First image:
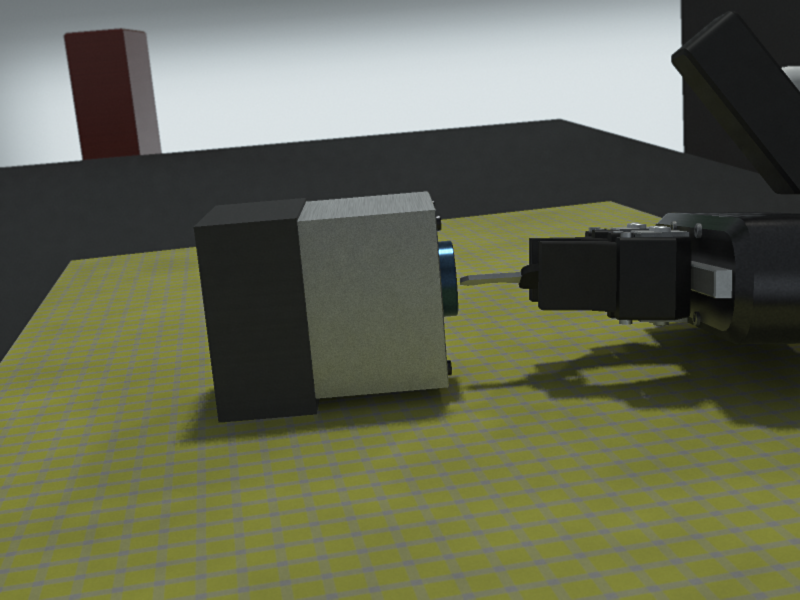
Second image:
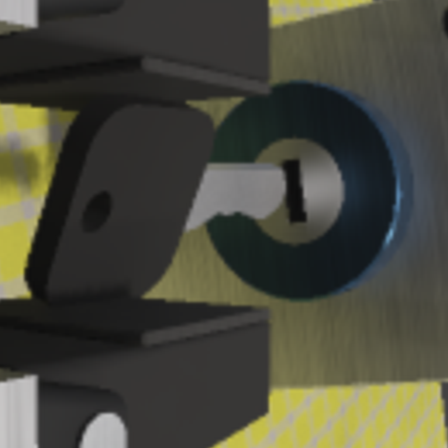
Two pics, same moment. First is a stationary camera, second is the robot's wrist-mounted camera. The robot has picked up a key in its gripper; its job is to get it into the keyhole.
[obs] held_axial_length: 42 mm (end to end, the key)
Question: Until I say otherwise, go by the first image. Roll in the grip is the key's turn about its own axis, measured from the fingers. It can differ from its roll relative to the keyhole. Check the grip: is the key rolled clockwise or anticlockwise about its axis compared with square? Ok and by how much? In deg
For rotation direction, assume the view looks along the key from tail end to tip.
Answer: clockwise, 24°

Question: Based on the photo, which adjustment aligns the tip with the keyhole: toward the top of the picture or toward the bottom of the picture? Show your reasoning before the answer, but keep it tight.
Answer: Tip at (459, 281), keyhole at (454, 278)
Gap along the axis ≈ 1.9 mm
Pushed straight in, it lands at (454, 281)
Its miss has a component of 3.8 px toward the bottom of the picture
Scale that way ≈ 2.71 px/mm
Offset = 3.8 / 2.71 = 1.4 mm
Answer: up

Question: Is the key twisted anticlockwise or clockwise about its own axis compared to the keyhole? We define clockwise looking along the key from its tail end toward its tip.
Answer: clockwise
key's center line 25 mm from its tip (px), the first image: (527, 277)
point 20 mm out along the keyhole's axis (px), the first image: (508, 273)
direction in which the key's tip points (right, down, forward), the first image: [-1.00, 0.07, -0.02]
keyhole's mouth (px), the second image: (294, 191)
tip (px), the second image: (277, 193)
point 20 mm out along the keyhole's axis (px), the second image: (217, 193)
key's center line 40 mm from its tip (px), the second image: (72, 206)
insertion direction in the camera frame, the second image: [0.57, -0.02, 0.82]
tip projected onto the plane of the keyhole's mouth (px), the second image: (283, 193)
